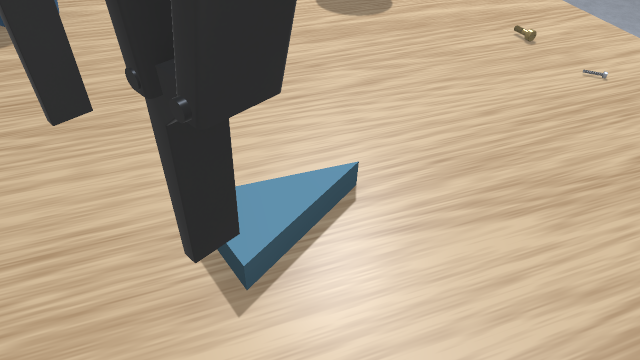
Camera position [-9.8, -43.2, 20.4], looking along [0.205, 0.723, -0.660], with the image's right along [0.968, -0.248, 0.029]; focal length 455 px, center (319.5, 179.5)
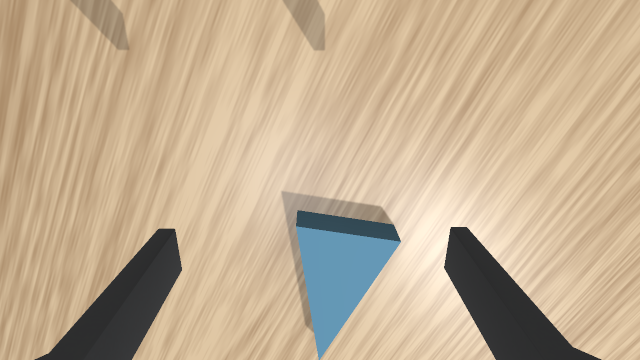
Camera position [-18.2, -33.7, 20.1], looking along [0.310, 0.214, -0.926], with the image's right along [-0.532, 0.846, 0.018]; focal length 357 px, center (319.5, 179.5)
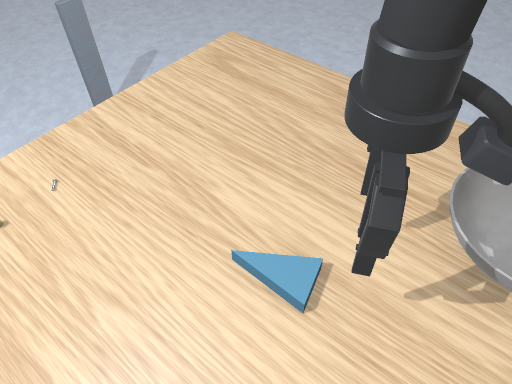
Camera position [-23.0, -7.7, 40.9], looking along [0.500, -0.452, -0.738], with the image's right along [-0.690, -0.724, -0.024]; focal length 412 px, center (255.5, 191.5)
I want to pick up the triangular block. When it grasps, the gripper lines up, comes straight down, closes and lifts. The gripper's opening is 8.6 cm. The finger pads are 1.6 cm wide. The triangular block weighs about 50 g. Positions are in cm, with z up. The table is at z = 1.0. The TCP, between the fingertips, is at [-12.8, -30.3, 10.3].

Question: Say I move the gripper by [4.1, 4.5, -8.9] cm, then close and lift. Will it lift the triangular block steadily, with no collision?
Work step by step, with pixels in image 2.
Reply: Open fingertips: [269, 250] and [409, 249]
Their height above the table: 0.4 cm
Way in: clear.
The fingers overlap it by 1.6 cm from their tips.
Width at the pads: 5.1 cm
Once gripped, the pads press on it about 15° from head-on.
Weight: about 50 g
Center of mass: [336, 271], 1.2 cm horizontally from the middle of where it's gripped
The pads can hold that.
Answer: Yes
